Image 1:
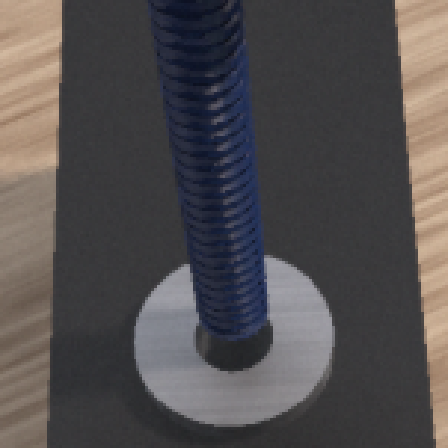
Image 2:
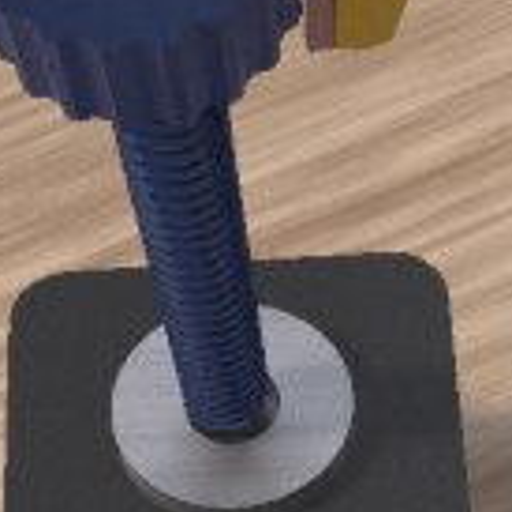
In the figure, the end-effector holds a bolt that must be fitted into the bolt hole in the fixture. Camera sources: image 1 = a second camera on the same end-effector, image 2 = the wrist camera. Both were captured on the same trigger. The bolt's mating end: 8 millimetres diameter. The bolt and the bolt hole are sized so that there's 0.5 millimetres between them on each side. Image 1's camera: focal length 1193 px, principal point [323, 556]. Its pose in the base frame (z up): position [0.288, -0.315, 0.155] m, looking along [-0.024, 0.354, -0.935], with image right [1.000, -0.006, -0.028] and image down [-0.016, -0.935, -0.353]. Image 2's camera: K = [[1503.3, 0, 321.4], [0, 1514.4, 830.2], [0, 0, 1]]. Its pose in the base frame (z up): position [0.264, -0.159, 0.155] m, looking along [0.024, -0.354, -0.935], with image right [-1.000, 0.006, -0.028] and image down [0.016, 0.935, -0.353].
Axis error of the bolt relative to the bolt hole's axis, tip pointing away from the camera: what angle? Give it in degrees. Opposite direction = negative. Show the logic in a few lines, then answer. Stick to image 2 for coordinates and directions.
If it were straight, the bolt would be seen about 37° from end-on
It's seen about 29° from end-on
Its tail end leans 37 - 29 = 8° toward the camera, so its tip points away from the camera
Answer: 8
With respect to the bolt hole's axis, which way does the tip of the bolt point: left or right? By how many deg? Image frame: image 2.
Right, 2°
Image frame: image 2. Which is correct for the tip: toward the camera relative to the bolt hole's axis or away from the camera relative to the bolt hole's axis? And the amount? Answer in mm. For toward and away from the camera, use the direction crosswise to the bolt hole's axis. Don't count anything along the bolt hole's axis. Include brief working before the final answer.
Image 2: tip at [226, 391], bolt hole at [232, 402]
Image 1: tip at [233, 314], bolt hole at [233, 336]
Let g be the gap along the axis, d the offset away from image 2's camera, and s the offset to the right in image 2
s ≈ -0.4 mm
In image 2 it looks 1.0 mm out along the axis: 0.6 g + 0.8 d = 1.0
In image 1 it looks 2.3 mm out along the axis: 0.53 g - 0.85 d + 0.04 s = 2.3
Solving: g = 2.9 mm, d = -0.9 mm
Answer: Toward, 0.9 mm
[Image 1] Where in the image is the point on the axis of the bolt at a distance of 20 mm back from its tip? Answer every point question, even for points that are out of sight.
[216, 175]
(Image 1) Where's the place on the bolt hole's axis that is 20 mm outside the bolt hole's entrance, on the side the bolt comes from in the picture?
[213, 226]
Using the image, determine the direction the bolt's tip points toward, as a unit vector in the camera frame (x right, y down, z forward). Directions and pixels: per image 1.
[0.01, 0.48, 0.87]
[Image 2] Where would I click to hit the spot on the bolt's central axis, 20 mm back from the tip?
[199, 261]
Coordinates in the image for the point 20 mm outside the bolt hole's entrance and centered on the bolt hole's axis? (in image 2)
[211, 246]
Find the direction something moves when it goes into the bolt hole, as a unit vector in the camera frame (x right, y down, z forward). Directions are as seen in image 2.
[0.03, 0.35, 0.94]
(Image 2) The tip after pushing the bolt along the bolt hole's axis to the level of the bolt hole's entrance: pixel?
[229, 411]
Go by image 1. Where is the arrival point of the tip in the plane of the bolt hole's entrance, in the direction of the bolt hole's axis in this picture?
[236, 329]
